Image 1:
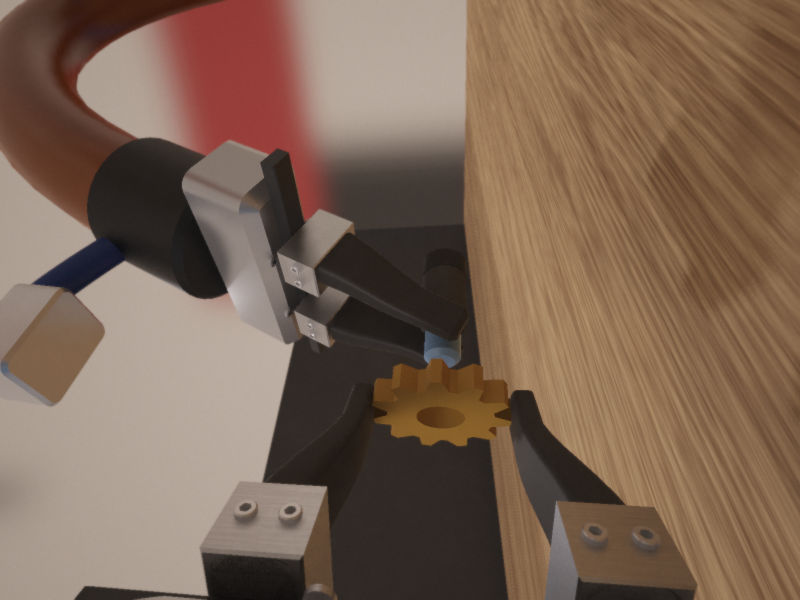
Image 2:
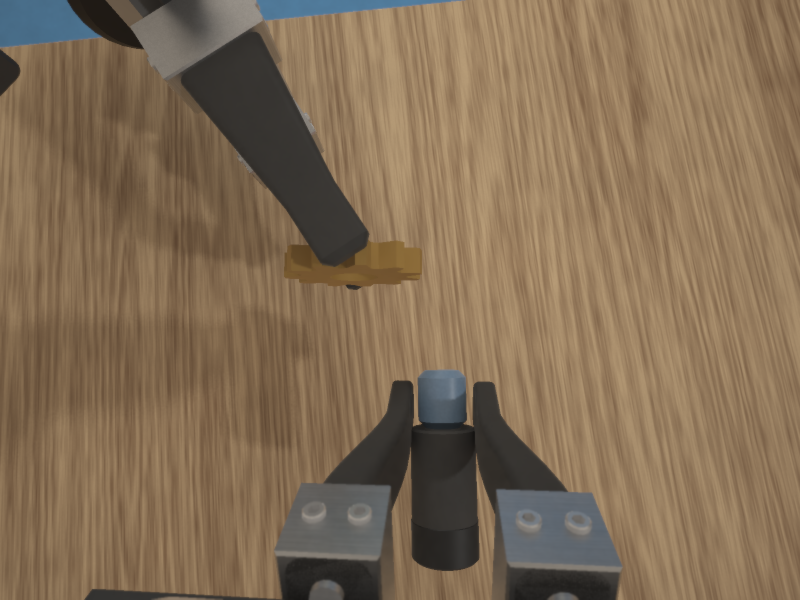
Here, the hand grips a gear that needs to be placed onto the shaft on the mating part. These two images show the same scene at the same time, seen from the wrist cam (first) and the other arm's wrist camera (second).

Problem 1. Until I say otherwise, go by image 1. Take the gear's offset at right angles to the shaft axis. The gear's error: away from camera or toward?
Toward the camera.
